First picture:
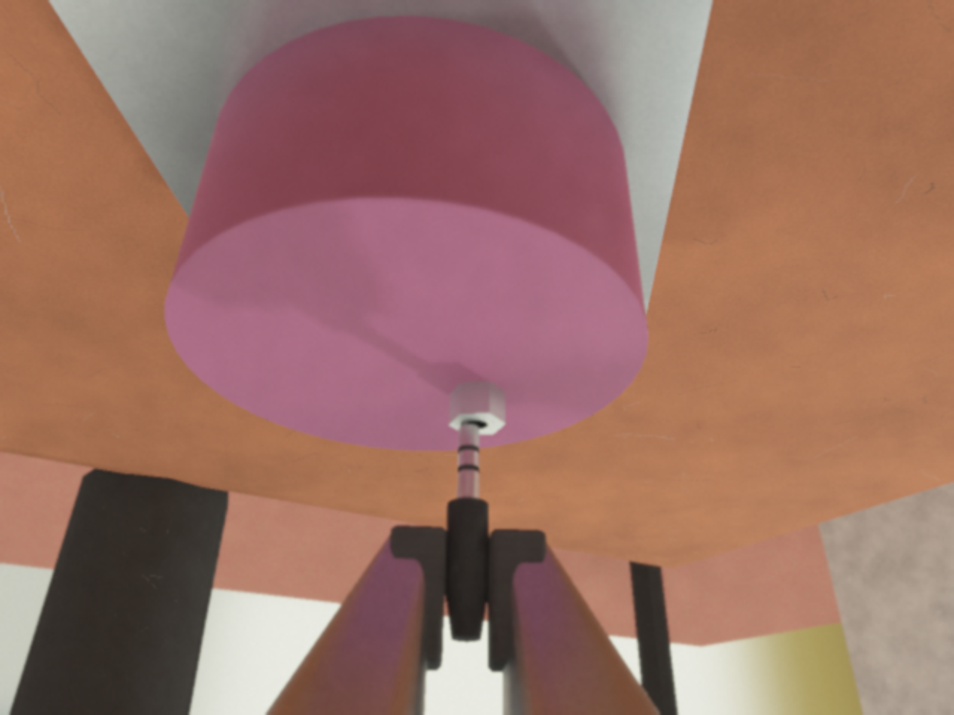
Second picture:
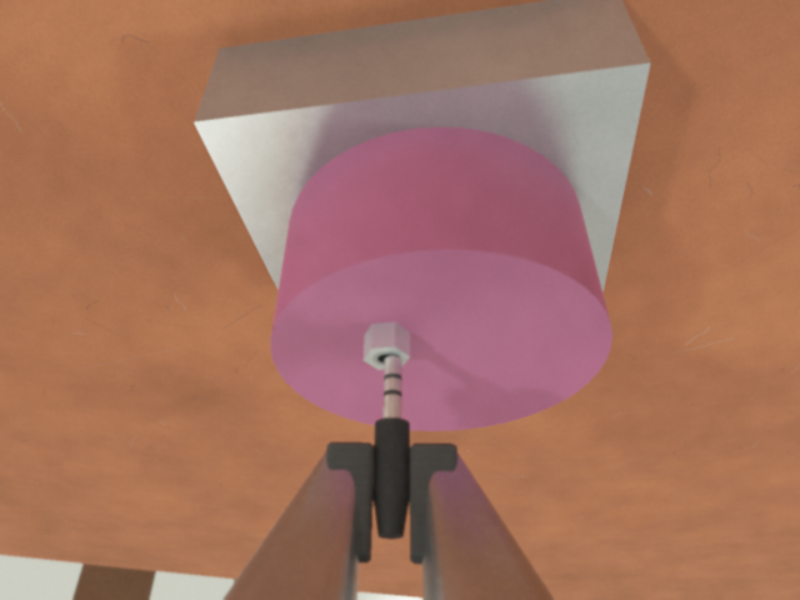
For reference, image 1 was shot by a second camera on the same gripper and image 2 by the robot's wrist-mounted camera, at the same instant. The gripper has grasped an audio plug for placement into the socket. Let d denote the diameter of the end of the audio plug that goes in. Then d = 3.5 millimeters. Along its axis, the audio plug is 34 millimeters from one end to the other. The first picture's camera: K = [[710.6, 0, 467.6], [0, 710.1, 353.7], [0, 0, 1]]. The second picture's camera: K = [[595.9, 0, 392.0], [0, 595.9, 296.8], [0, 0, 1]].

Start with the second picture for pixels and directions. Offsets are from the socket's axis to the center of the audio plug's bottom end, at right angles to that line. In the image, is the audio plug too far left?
No
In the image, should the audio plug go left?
Yes
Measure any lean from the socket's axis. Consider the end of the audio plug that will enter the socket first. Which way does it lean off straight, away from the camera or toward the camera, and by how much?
Toward the camera, 3°
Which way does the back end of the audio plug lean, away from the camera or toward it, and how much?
Away from the camera, 3 degrees.
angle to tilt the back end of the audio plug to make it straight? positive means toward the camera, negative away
+3°
